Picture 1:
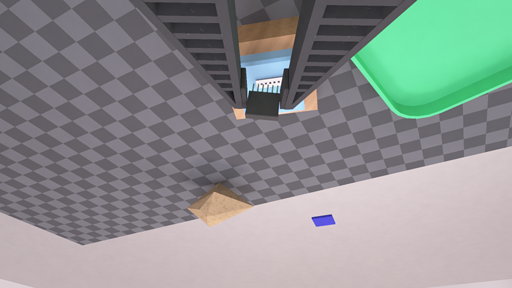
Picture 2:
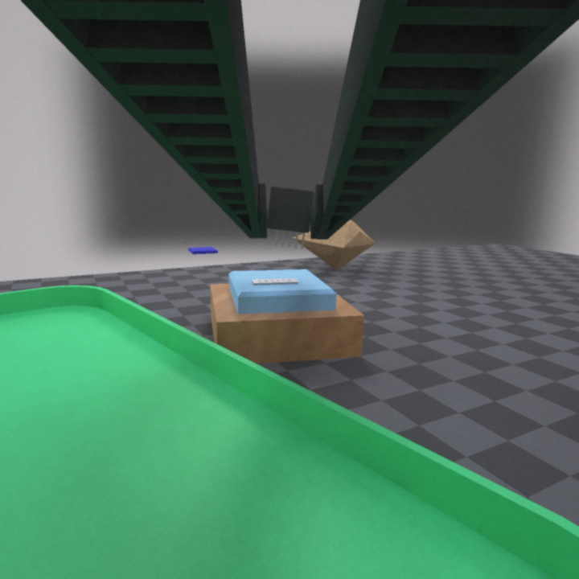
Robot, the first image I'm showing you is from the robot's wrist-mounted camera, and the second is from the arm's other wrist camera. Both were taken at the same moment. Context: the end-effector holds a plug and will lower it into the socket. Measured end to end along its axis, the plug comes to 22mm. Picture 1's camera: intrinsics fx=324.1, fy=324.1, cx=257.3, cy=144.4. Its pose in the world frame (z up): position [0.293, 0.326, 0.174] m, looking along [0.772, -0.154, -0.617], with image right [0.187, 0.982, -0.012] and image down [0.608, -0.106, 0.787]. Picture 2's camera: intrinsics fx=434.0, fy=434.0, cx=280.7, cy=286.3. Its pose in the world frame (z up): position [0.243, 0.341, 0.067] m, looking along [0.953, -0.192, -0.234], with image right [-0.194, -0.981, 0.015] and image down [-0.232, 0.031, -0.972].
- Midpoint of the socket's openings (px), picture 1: (272, 82)
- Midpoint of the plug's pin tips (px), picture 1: (265, 84)
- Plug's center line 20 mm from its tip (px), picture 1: (261, 114)
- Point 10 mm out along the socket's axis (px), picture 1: (272, 94)
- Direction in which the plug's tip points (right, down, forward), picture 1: [0.11, -0.83, 0.55]
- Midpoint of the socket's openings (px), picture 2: (274, 280)
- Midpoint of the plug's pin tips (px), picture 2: (285, 247)
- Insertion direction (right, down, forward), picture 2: [-0.02, 0.97, 0.23]
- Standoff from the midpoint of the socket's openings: 16 mm
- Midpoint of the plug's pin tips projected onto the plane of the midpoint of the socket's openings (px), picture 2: (285, 287)
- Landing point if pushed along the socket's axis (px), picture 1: (265, 65)
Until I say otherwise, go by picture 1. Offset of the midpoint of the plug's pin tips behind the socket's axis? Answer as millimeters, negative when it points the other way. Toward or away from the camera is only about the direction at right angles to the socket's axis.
-13
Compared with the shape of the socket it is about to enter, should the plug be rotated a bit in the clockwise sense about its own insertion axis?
No
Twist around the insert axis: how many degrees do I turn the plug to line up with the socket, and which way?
11°, counterclockwise
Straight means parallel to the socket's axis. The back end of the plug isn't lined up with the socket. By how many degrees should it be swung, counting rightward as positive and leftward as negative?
+6°
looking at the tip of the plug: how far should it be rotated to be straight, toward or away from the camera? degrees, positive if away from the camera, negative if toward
+4°
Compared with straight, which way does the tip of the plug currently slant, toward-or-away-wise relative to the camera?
Toward the camera
